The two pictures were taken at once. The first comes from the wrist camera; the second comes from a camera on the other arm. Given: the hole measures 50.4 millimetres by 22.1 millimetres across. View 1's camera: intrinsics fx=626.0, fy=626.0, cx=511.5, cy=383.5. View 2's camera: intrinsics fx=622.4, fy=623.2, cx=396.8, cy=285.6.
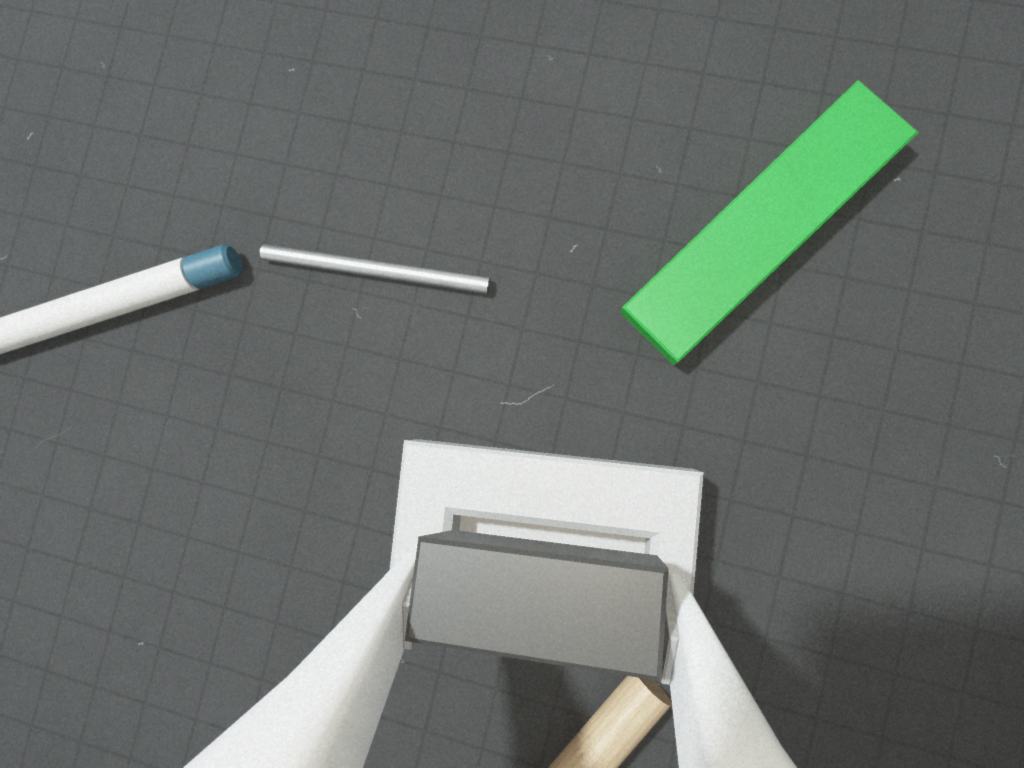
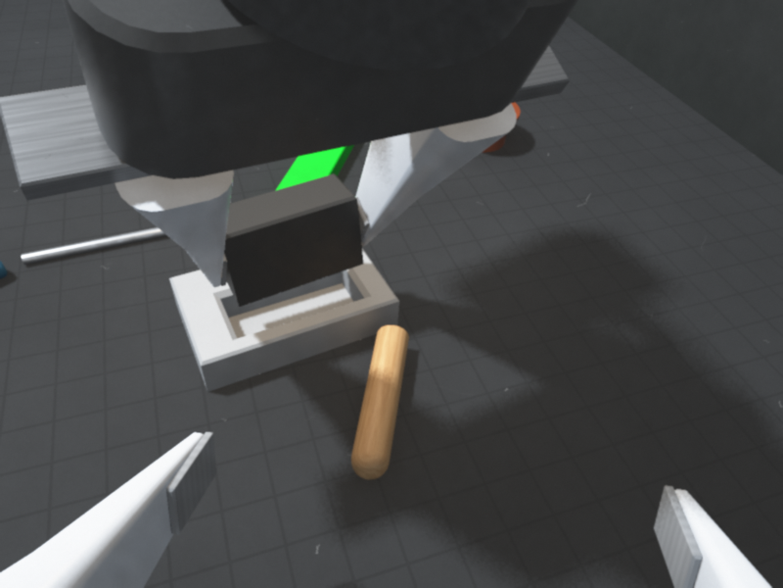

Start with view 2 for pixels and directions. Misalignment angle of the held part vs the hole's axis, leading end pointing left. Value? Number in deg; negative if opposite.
-4.7
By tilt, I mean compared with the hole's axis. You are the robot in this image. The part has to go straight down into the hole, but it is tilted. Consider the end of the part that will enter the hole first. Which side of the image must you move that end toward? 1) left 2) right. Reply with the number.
1
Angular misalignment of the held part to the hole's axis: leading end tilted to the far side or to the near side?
Near side
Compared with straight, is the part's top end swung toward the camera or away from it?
The top end is swung away from the camera.
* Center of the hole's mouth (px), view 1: [545, 572]
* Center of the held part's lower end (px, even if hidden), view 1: [548, 584]
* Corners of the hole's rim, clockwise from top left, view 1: [451, 515], [651, 539], [643, 631], [442, 603]
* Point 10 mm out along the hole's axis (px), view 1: [542, 581]
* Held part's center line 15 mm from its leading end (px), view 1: [541, 594]
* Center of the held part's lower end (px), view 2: [294, 272]
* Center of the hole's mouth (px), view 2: [292, 294]
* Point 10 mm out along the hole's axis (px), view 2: [290, 275]
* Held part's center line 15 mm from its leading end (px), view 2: [288, 238]
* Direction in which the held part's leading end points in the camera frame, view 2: [0.04, 0.77, 0.64]
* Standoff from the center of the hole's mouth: 11.4 mm
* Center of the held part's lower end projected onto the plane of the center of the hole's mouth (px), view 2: [296, 294]
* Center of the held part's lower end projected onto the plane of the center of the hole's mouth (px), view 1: [551, 573]
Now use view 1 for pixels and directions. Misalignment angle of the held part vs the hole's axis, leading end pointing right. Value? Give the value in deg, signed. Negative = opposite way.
2.4
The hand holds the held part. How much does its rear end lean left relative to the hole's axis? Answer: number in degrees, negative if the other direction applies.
2.4
